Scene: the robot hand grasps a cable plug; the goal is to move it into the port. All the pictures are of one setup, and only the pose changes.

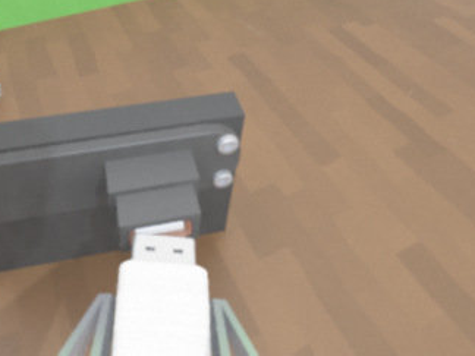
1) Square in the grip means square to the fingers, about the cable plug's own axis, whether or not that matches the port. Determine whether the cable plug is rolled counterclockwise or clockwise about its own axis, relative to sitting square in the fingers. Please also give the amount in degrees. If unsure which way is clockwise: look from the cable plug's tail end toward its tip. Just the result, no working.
Clockwise, 5°
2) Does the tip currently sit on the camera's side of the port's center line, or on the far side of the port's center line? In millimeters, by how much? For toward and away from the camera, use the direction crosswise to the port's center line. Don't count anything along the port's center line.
Far side, 0.3 mm
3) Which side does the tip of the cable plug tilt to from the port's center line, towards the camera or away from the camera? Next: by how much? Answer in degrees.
Away, 2°
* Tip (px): [163, 243]
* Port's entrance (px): [160, 233]

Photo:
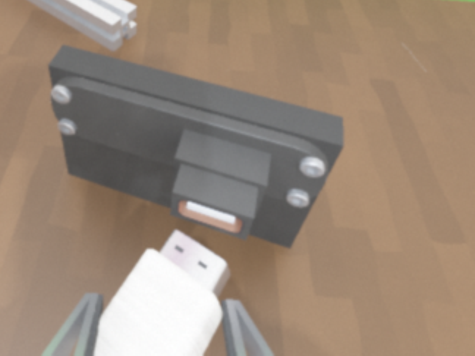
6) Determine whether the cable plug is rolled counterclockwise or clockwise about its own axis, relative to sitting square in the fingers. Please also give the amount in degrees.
Counterclockwise, 19°
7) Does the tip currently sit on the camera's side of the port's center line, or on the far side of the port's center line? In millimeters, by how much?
Far side, 0.2 mm
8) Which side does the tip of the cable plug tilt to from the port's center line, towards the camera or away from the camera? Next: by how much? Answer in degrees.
Towards, 7°
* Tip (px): [202, 250]
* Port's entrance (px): [209, 216]

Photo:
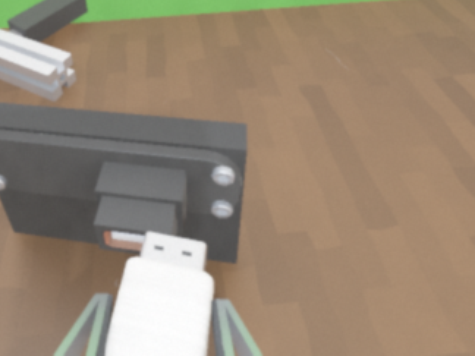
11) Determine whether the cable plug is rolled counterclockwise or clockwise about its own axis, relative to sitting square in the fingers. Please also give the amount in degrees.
Counterclockwise, 4°
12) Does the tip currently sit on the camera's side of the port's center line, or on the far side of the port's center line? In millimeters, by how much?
Camera's side, 8.4 mm
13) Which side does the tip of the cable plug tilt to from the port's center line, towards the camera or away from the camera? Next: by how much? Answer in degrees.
Towards, 2°
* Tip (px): [176, 243]
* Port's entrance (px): [133, 242]

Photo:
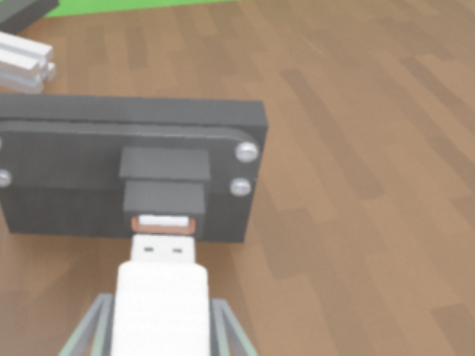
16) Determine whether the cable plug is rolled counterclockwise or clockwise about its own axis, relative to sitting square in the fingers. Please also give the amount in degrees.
0°
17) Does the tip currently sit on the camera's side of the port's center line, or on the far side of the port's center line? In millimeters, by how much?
0.0 mm
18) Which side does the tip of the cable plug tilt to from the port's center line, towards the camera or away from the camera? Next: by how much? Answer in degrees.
0°
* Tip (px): [163, 243]
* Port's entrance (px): [163, 225]

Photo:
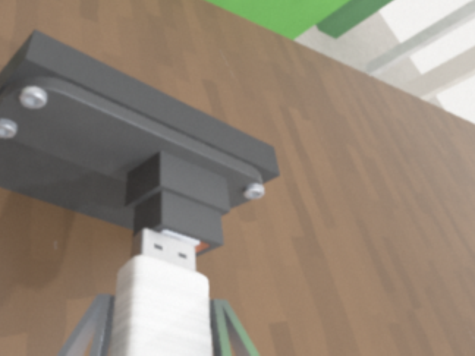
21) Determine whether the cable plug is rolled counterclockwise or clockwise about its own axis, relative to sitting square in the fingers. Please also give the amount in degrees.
Clockwise, 30°
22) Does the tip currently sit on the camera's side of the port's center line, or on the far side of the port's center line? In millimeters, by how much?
Camera's side, 3.6 mm
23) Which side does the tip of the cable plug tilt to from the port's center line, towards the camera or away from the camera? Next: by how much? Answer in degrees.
Away, 8°
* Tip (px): [163, 243]
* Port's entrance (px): [178, 242]

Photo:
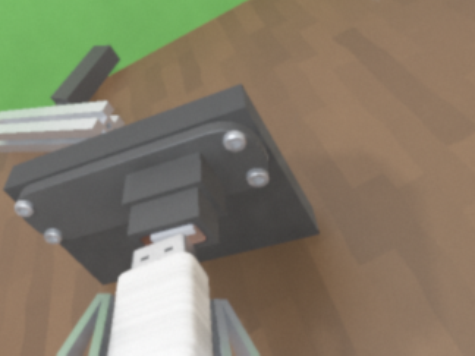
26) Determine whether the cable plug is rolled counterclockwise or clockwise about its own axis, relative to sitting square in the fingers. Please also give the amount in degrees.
Counterclockwise, 30°
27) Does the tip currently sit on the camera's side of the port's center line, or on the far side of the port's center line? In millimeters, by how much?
Far side, 0.6 mm
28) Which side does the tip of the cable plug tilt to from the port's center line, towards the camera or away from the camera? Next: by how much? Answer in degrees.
Away, 11°
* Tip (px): [164, 251]
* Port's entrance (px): [173, 239]
